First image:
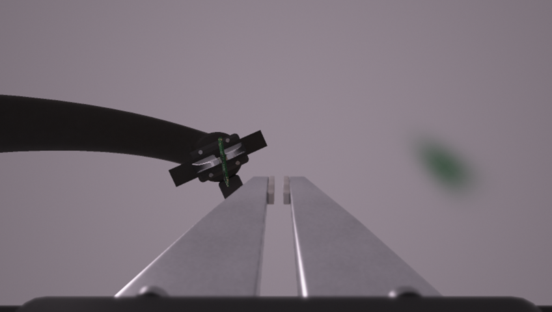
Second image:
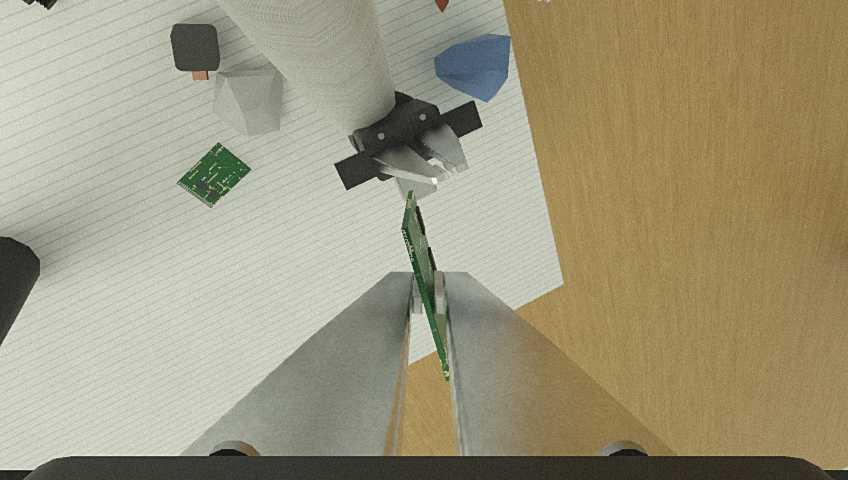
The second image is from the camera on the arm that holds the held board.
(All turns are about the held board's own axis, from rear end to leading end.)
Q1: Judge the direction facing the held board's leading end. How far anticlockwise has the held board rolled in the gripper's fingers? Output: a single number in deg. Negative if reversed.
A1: -15
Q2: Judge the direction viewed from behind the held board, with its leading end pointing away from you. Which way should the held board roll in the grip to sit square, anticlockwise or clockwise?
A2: clockwise
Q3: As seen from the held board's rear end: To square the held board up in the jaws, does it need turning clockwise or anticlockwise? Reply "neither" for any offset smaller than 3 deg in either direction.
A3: clockwise
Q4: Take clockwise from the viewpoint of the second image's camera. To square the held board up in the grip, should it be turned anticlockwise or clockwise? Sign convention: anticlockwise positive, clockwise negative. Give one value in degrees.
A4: -15
